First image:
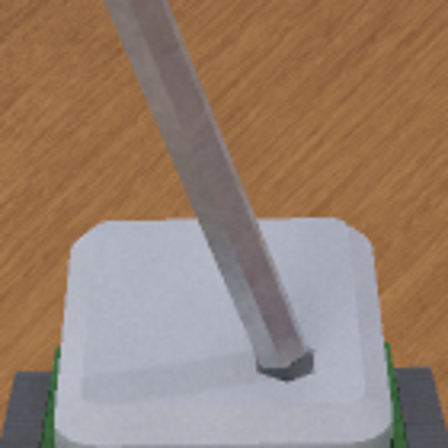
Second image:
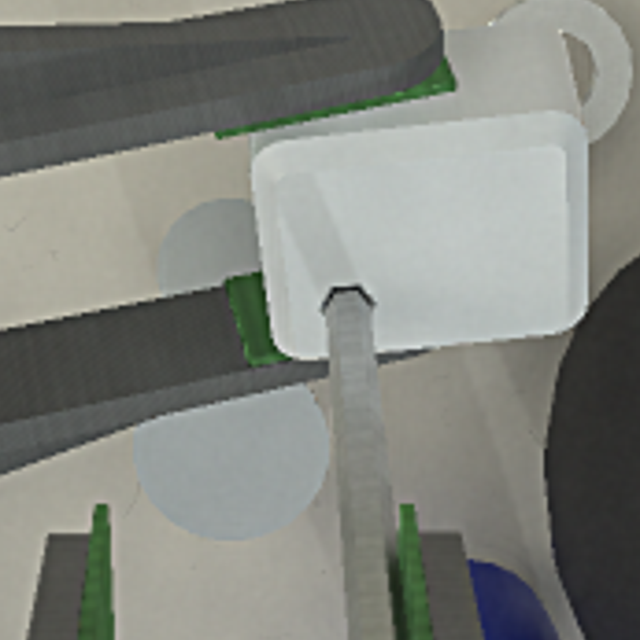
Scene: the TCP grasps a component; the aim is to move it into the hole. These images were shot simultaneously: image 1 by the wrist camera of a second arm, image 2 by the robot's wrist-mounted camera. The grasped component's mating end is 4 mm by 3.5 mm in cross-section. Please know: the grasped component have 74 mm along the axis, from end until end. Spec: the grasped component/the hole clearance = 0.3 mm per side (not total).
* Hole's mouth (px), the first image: (286, 360)
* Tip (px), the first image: (283, 354)
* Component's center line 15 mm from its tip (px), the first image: (215, 191)
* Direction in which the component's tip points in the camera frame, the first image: [0.34, 0.74, 0.58]
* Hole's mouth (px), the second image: (348, 306)
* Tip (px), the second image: (347, 308)
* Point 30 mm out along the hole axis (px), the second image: (371, 538)
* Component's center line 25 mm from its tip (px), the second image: (357, 416)
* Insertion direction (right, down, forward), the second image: [-0.04, -0.74, 0.67]
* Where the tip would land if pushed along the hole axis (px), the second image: (347, 304)
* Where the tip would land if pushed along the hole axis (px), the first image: (283, 361)
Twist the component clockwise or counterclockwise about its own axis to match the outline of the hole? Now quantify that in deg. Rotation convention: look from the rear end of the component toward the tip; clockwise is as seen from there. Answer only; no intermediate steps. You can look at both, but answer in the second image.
0 degrees
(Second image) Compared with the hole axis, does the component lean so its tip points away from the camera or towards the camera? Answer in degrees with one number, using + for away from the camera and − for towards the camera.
19
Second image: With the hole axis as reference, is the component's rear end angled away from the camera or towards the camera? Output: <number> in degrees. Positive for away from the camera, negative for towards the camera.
-19
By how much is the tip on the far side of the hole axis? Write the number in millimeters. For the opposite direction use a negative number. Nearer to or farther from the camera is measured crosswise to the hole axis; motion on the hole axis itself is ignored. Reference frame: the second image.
0
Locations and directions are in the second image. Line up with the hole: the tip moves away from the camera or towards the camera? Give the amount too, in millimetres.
0 mm
